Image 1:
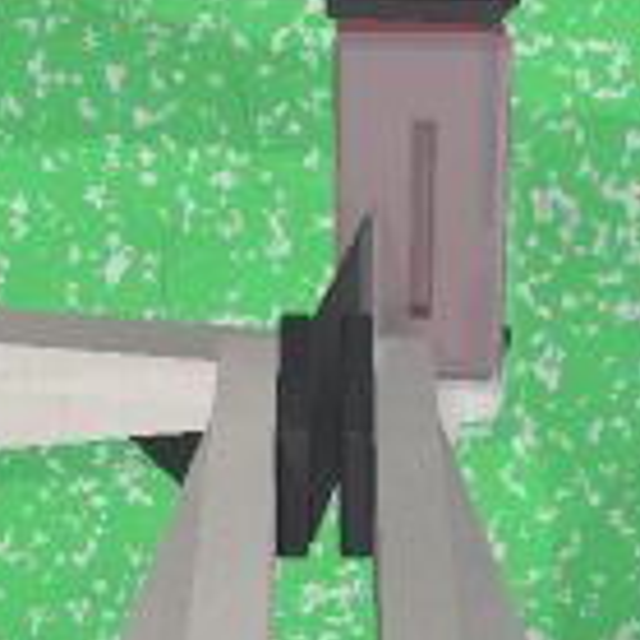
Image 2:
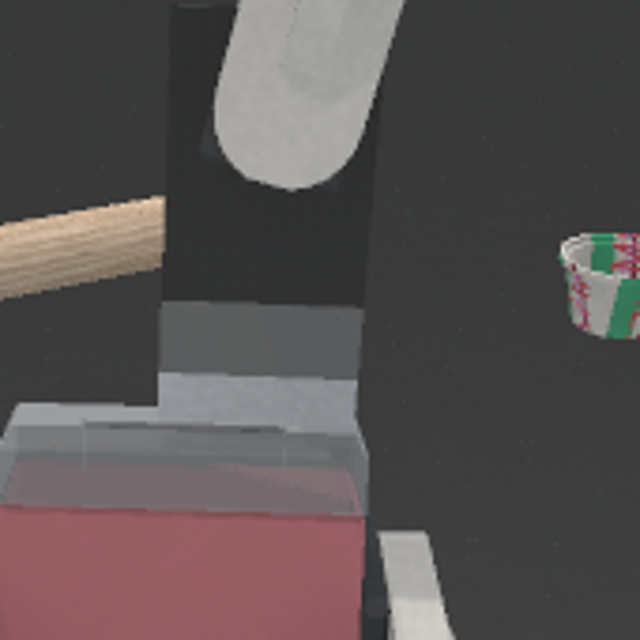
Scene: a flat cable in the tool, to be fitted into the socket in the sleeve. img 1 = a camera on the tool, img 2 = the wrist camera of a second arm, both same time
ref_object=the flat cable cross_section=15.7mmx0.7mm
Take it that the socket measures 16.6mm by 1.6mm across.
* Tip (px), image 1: (374, 294)
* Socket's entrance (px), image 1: (421, 222)
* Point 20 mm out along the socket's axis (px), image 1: (432, 292)
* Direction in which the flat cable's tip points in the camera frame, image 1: [0.13, -0.30, 0.95]
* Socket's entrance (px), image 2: (184, 426)
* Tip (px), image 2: (255, 421)
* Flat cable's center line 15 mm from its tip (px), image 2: (265, 241)
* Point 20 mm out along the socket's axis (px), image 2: (190, 183)
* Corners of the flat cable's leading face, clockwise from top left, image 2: (157, 415), (352, 423), (353, 427), (157, 419)
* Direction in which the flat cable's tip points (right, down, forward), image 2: [-0.03, 0.90, 0.43]
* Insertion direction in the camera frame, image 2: [-0.02, 0.96, 0.28]
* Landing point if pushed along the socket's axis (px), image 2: (254, 440)
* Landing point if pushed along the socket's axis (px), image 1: (374, 289)
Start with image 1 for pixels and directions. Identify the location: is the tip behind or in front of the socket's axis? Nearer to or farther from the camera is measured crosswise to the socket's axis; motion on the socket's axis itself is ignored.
Behind
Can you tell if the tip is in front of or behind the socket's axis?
Behind
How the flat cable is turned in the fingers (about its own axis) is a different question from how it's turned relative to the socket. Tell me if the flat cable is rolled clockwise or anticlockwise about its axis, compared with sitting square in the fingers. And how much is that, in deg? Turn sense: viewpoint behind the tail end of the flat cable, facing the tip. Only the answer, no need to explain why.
0°
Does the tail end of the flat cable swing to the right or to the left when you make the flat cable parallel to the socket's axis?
Right
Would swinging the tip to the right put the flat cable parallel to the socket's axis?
No
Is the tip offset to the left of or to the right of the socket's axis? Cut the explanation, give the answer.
Left
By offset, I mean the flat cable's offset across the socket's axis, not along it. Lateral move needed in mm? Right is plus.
4.5 mm
